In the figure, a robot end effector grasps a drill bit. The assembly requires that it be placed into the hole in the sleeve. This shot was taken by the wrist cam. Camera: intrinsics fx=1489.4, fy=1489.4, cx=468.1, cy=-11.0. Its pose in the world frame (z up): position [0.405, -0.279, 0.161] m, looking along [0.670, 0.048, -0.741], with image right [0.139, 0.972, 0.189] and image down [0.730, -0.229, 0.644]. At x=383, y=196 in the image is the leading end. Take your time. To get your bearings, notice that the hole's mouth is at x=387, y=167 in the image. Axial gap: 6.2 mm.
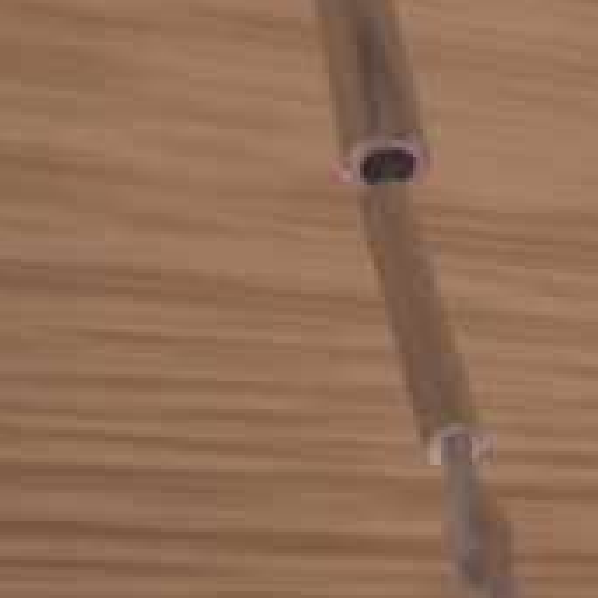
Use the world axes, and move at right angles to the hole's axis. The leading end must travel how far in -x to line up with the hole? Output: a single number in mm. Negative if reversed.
-2.8
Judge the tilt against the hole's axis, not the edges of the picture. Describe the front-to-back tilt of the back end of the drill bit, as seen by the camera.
Leaning toward the camera
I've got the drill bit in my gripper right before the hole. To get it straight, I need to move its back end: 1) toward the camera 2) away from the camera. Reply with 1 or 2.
2
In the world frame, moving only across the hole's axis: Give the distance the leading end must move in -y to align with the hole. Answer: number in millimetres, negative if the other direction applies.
-0.9
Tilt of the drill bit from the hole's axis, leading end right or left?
left
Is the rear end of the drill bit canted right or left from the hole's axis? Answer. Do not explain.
right
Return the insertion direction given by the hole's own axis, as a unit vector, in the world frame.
[0.00, 0.00, -1.00]
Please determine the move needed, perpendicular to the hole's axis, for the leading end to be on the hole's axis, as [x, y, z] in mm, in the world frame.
[2.8, 0.9, 0.0]
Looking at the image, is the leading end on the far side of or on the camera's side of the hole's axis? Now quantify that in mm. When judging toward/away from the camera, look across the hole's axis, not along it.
camera's side, 2.8 mm
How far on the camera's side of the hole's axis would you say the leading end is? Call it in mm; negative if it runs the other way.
+2.8
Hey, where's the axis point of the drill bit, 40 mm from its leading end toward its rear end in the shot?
x=481, y=540
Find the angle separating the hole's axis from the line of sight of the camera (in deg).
48°
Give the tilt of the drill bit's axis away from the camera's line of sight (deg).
44°
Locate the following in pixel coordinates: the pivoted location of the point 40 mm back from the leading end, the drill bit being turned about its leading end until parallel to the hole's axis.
x=456, y=571
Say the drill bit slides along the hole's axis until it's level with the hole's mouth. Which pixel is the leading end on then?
x=374, y=152
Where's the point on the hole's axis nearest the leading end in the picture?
x=396, y=212
